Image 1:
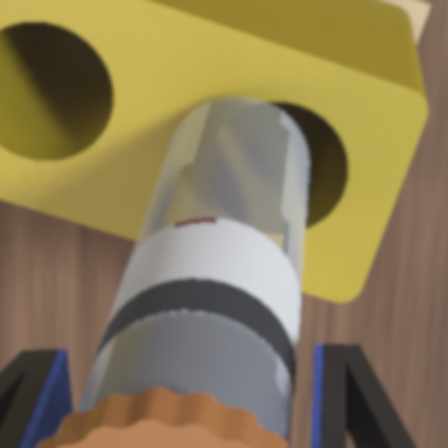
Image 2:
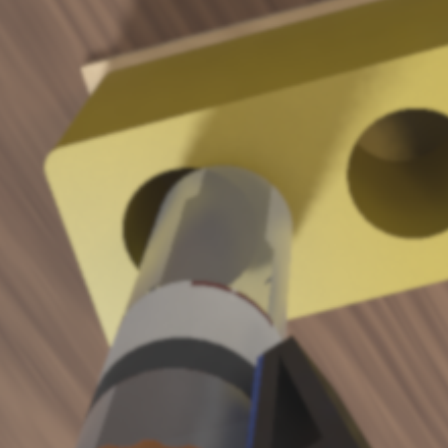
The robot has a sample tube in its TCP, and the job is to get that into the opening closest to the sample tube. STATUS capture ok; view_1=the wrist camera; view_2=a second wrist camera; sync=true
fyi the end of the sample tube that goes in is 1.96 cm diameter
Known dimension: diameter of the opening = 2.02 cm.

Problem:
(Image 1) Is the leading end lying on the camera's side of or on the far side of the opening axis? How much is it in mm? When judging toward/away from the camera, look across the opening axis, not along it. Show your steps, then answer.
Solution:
Image 1: leading end at (239, 160), opening at (278, 169)
Image 2: leading end at (226, 228), opening at (190, 232)
Let g be the gap along the axis, d the offset away from image 1's camera, and s the offset to the right in image 1
s ≈ -5.6 mm
In image 1 it looks -0.5 mm out along the axis: 0.34 g + 0.94 d + 0.04 s = -0.5
In image 2 it looks -2.1 mm out along the axis: 0.34 g - 0.71 d + 0.62 s = -2.1
Solving: g = 1.9 mm, d = -1.0 mm
Answer: 1.0 mm to the camera's side

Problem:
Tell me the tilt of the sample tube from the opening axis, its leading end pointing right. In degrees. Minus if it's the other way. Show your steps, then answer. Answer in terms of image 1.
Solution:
Leading end at (239, 160)
50 mm back along its center line: (208, 313)
If it were straight, that would be at (208, 313)
The difference has a component of 0.0 px right
At about 9.32 px/mm, that's 0.0 / 9.32 = 0.0 mm
Its tail end leans asin(0.0 / 50) = 0° that way
Answer: 0
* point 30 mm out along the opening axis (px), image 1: (268, 251)
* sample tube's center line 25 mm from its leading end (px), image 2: (213, 290)
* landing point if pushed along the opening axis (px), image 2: (227, 223)
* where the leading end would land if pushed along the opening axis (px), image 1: (240, 156)

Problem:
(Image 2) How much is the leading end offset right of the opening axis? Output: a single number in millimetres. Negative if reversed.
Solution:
+5.0
